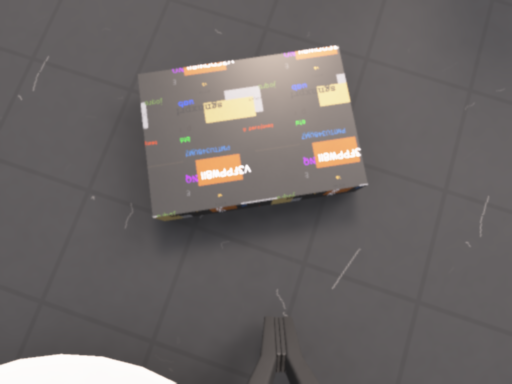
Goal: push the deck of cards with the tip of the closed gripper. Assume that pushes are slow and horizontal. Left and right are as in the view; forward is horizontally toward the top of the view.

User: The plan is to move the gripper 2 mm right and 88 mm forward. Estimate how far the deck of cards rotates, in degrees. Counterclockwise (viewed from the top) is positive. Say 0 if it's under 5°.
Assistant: 21
